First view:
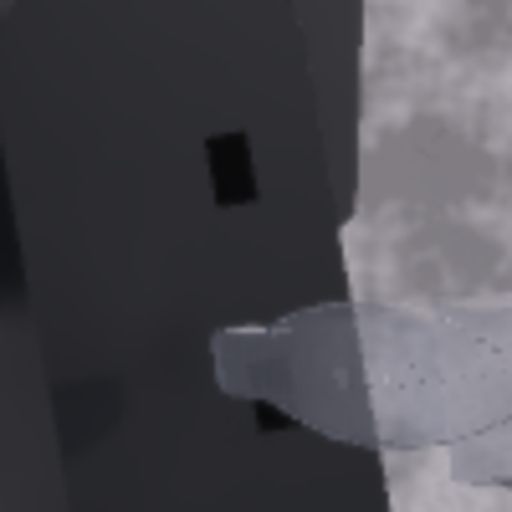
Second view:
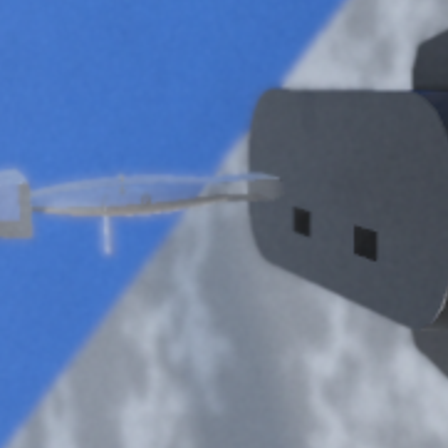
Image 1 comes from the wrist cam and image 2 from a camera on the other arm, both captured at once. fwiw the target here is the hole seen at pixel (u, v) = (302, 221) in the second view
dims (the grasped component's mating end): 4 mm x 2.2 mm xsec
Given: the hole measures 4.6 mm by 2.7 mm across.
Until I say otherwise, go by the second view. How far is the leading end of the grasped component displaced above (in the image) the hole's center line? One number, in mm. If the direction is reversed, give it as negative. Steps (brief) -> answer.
Tip at [278, 184], hole at [302, 221]
Gap along the axis ≈ 3.7 mm
Pushed straight in, it lands at [315, 185]
Its miss has a component of 36.6 px up in the image
Scale that way ≈ 9.67 px/mm
Offset = 36.6 / 9.67 = 3.8 mm
Answer: 3.8
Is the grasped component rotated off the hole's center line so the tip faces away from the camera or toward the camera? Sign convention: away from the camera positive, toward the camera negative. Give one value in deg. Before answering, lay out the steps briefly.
If it were straight, the grasped component would be seen about 70° from end-on
It's seen about 70° from end-on
Its tail end leans 70 - 70 = 0°
Answer: 0
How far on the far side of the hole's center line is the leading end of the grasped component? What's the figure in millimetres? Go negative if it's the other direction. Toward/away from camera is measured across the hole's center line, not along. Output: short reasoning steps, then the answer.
The second view: tip at [278, 184], hole at [302, 221]
The first view: tip at [225, 359], hole at [273, 394]
Let g be the gap along the axis, d the offset away from the second view's camera, and s the offset downward in the second view
s ≈ -3.8 mm
In the second view it looks 2.1 mm out along the axis: 0.93 g + 0.36 d + 0.01 s = 2.1
In the first view it looks -1.6 mm across the axis (down is positive): 0.89 d - 0.46 s = -1.6
Solving: g = 3.8 mm, d = -3.8 mm
Answer: -3.8
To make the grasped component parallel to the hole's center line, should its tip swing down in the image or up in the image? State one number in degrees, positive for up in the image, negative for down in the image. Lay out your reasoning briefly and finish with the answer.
Tip at [278, 184]
20 mm back along its center line: [83, 198]
If it were straight, that would be at [82, 180]
The difference has a component of 17.1 px down in the image
At about 9.67 px/mm, that's 17.1 / 9.67 = 1.8 mm
Its tail end leans asin(1.8 / 20) = 5° that way, so its tip points up in the image
Answer: -5
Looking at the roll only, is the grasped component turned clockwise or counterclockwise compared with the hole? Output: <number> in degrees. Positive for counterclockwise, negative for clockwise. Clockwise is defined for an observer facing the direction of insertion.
-4
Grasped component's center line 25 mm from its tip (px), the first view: [482, 385]
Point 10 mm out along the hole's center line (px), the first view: [351, 409]
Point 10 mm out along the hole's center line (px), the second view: [206, 219]
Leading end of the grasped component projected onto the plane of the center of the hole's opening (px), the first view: [199, 355]
